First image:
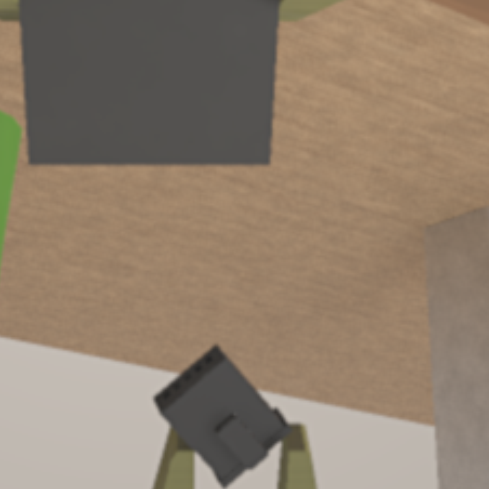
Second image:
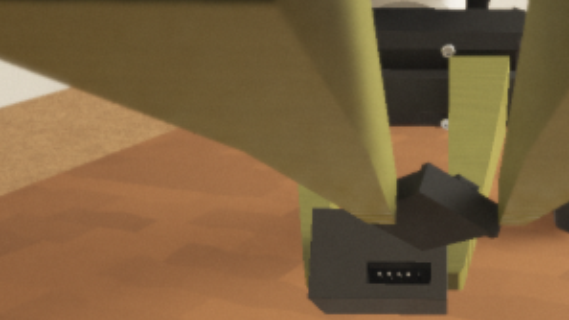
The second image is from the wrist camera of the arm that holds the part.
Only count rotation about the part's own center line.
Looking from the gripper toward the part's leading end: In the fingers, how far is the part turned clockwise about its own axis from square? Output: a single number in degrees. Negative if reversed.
20
